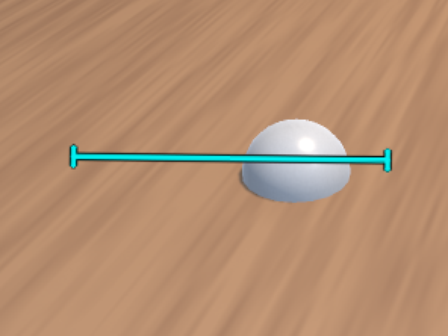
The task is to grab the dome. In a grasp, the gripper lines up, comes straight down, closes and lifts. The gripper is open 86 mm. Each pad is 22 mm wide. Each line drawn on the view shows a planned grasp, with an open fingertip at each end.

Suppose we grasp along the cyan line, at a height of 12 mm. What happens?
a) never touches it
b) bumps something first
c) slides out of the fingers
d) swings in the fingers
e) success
c
